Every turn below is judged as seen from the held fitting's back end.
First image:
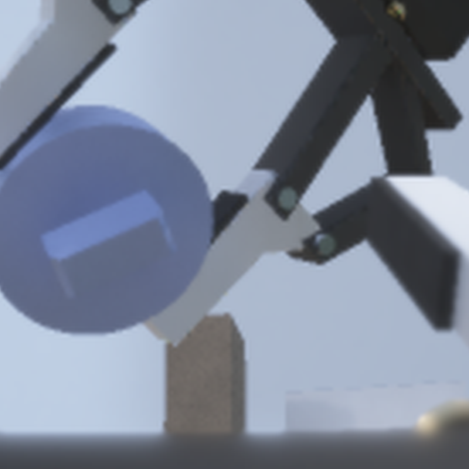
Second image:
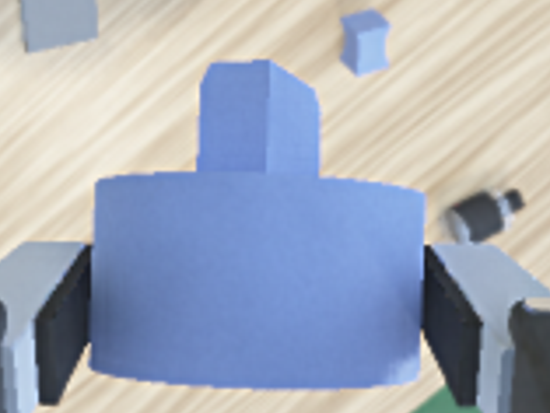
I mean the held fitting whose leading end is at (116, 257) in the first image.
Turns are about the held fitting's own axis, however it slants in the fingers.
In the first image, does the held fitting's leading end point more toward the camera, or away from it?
Toward
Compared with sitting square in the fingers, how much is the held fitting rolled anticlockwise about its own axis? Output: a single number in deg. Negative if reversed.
+20
